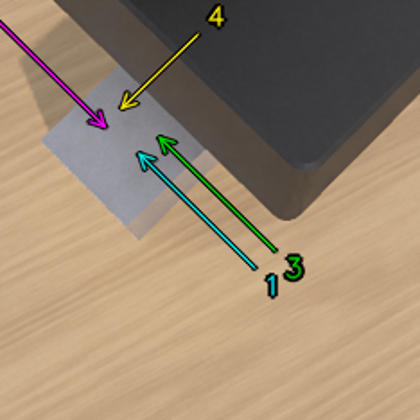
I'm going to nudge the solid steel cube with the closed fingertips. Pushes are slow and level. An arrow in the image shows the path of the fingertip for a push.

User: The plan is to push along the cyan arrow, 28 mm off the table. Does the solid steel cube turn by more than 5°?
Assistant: No.
